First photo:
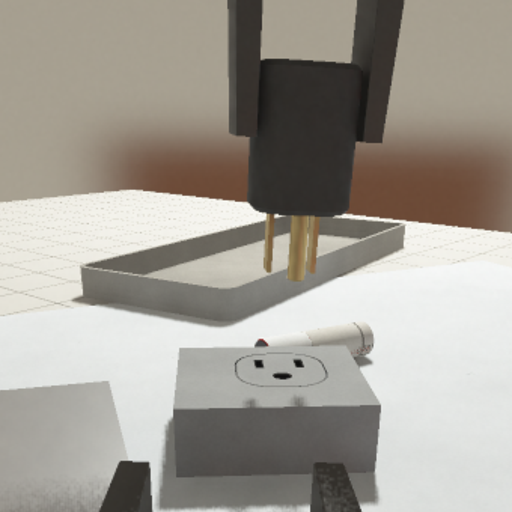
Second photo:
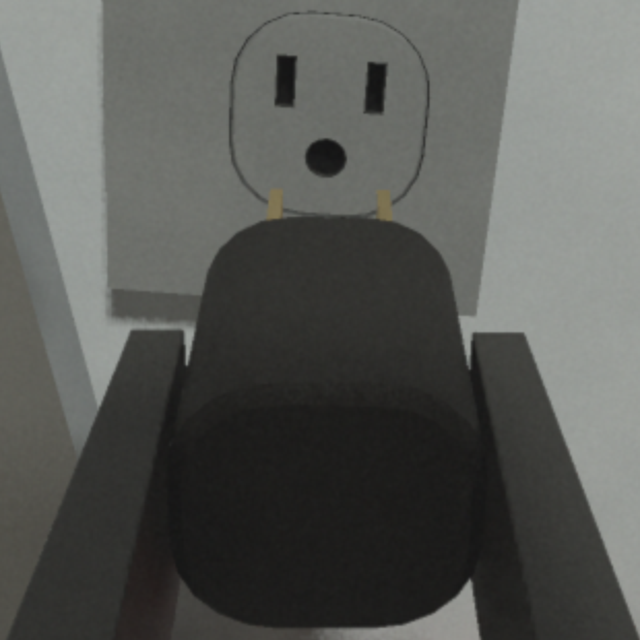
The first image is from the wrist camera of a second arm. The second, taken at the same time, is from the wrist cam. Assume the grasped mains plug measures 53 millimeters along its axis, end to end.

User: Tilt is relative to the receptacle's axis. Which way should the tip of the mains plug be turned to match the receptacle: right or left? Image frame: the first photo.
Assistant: Right
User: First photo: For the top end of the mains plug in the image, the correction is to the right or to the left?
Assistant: left
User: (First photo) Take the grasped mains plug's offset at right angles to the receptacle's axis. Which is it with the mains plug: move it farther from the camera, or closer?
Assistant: Move it farther from the camera, 6.0 mm.
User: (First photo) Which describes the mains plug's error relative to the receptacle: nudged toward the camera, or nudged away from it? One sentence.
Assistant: It's nudged toward the camera.
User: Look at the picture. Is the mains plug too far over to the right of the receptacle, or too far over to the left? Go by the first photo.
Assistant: right
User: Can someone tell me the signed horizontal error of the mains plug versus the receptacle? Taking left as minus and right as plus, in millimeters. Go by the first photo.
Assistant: +2.7 mm
